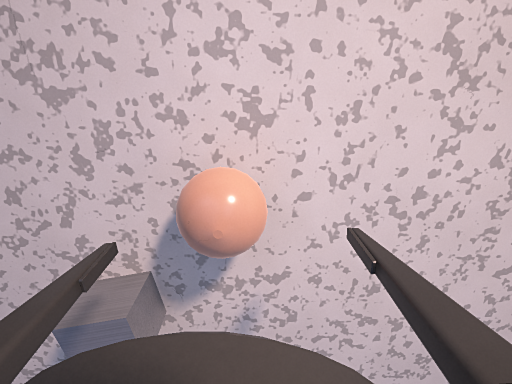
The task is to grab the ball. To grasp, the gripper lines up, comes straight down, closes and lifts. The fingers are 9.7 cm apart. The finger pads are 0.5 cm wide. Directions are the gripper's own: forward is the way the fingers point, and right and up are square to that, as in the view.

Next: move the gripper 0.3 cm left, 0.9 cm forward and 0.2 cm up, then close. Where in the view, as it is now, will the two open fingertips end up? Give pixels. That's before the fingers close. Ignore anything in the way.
(117, 233) and (332, 220)

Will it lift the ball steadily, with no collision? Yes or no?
No
